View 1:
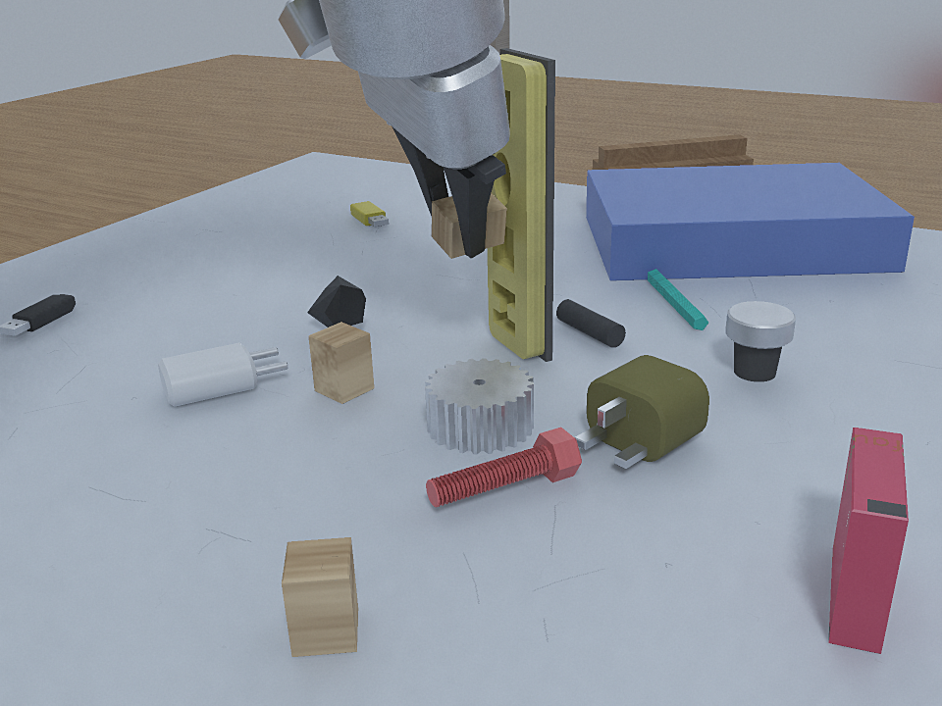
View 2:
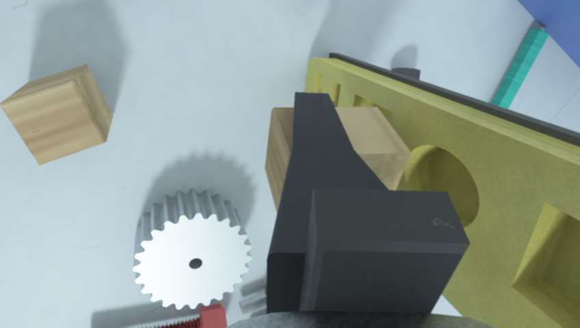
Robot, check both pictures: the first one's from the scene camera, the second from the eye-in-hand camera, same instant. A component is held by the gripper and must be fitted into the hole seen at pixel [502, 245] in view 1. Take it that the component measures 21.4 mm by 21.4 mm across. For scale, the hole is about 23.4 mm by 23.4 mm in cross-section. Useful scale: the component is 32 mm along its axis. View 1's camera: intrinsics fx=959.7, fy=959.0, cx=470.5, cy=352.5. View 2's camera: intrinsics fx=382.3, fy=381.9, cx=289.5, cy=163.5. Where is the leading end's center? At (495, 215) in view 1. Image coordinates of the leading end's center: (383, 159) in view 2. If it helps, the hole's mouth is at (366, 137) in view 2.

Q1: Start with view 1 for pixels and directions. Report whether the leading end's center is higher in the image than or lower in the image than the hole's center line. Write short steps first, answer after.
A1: Leading end at (495, 215), hole at (502, 245)
Gap along the axis ≈ 4.0 mm
Pushed straight in, it lands at (502, 213)
Its miss has a component of 31.4 px up in the image
Scale that way ≈ 1.94 px/mm
Offset = 31.4 / 1.94 = 16.2 mm
Final answer: higher
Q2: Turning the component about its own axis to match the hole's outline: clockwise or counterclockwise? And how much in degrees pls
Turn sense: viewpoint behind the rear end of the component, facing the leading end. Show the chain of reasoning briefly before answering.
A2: Across its leading end, its midline runs from (494, 231) to (497, 198)
Matched to the hole, that would run from (497, 233) to (494, 196)
So it's rolled about 16° clockwise
Final answer: 16° counterclockwise
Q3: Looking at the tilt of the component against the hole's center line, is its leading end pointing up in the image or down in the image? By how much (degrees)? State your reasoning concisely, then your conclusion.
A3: Leading end at (495, 215)
30 mm back along its center line: (444, 229)
If it were straight, that would be at (443, 224)
The difference has a component of 4.8 px down in the image
At about 2.02 px/mm, that's 4.8 / 2.02 = 2.4 mm
Its rear end leans asin(2.4 / 30) = 5° that way, so its leading end points up in the image
Final answer: 5° up
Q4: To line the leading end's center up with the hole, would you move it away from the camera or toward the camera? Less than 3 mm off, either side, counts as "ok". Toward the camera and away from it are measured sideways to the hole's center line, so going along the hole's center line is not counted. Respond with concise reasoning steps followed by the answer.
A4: View 1: leading end at (495, 215), hole at (502, 245)
View 2: leading end at (383, 159), hole at (366, 137)
Let g be the gap along the axis, d the offset away from view 1's camera, and s the offset downward in view 1
s ≈ -16.2 mm
In view 1 it looks 0.5 mm out along the axis: 0.89 g + 0.45 d + 0.01 s = 0.5
In view 2 it looks 6.3 mm across the axis (down is positive): -1.0 d + 0.01 s = 6.3
Solving: g = 4.0 mm, d = -6.5 mm
Final answer: away
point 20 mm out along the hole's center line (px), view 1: (468, 252)
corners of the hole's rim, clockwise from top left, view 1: (491, 218), (513, 230), (514, 273), (492, 260)
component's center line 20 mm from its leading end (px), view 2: (317, 161)
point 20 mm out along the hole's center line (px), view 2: (309, 138)
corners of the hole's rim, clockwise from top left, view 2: (354, 93), (392, 112), (378, 185), (344, 157)
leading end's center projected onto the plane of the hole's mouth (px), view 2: (395, 158)
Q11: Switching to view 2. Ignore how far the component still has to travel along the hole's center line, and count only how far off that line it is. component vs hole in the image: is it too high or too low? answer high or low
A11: low
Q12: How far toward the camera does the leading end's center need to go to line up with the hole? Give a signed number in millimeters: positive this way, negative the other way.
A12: -16.1
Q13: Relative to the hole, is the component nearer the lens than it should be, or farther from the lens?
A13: Nearer
